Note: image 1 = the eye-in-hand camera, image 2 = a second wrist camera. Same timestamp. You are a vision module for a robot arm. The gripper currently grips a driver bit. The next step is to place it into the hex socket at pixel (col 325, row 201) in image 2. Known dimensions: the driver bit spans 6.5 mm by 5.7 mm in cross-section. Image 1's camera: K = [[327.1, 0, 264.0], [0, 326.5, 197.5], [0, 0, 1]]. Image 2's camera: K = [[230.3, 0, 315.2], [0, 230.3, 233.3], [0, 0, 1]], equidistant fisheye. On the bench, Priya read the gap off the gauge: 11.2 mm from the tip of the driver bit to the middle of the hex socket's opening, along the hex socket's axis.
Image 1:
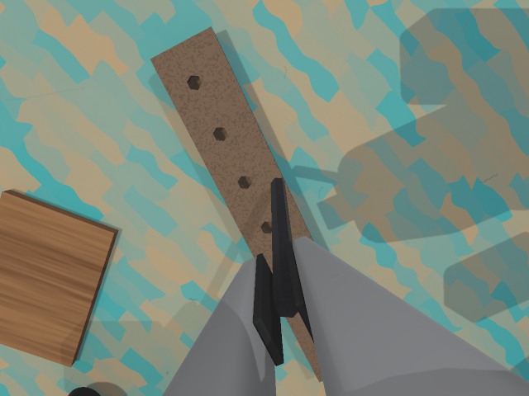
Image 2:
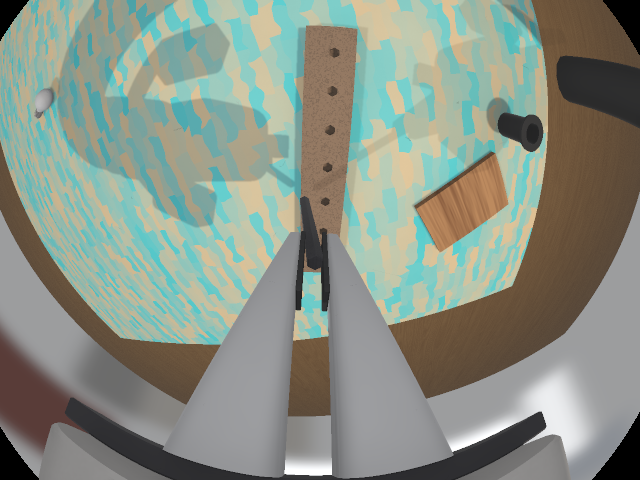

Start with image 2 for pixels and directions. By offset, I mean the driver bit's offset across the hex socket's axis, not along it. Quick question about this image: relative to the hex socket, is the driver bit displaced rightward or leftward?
It's displaced leftward.

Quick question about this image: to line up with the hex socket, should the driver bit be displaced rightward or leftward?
It should be displaced rightward.
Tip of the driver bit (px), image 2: (304, 200)
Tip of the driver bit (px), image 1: (277, 183)
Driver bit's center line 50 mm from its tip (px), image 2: (309, 229)
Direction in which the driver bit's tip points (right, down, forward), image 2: [-0.09, -0.40, 0.91]
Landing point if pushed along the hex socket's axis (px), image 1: (276, 179)

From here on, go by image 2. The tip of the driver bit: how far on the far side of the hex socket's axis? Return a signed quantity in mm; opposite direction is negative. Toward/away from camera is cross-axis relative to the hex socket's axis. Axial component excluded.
-6

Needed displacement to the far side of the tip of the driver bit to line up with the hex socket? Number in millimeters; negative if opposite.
+6
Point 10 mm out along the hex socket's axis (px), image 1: (243, 186)
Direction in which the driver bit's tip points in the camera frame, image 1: [0.01, -0.40, 0.92]

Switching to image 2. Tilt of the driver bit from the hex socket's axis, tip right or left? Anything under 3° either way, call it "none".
Left

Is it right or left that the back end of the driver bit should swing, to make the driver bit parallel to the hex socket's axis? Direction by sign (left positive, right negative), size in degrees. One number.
+6

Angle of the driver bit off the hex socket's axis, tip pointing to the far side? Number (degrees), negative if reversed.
+9

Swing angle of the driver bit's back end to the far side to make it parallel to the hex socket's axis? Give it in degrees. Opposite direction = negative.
+9
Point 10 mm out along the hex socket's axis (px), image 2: (325, 207)
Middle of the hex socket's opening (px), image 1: (244, 182)
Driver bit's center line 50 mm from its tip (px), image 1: (282, 241)
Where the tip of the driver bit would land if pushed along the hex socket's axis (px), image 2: (305, 193)

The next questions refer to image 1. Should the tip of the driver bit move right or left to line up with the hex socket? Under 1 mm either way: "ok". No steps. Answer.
Left
